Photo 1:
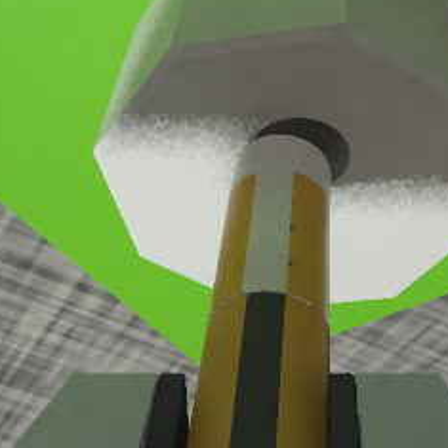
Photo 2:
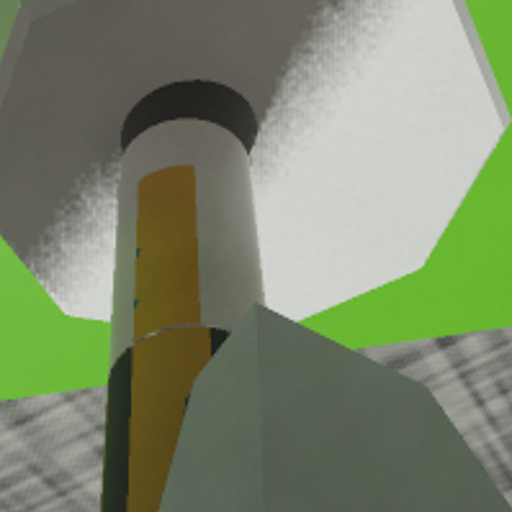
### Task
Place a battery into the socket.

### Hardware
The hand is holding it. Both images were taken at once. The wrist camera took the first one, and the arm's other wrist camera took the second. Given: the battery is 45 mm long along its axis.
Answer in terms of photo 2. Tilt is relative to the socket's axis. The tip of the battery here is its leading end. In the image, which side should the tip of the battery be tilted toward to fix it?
Left
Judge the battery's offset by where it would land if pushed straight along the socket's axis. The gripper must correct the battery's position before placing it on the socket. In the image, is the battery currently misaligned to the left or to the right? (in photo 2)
To the left
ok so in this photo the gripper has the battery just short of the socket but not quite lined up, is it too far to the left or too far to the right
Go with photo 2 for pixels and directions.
too far to the left
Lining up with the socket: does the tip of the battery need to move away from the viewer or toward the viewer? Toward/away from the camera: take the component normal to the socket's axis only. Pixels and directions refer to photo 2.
Toward
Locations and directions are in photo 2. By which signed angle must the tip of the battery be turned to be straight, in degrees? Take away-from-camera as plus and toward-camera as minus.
-2.1°
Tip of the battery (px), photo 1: [282, 170]
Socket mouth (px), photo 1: [299, 155]
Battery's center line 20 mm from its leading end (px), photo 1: [268, 327]
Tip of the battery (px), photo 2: [185, 167]
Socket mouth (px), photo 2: [189, 135]
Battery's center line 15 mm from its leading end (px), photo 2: [189, 313]
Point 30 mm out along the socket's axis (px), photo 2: [244, 481]
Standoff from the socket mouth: 1.8 mm
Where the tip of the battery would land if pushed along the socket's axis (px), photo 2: [182, 152]
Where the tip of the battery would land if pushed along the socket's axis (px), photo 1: [282, 158]
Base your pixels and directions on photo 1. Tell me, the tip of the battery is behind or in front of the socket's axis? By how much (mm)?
0.5 mm behind
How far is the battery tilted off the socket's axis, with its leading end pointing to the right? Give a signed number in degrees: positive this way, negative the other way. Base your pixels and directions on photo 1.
1.1
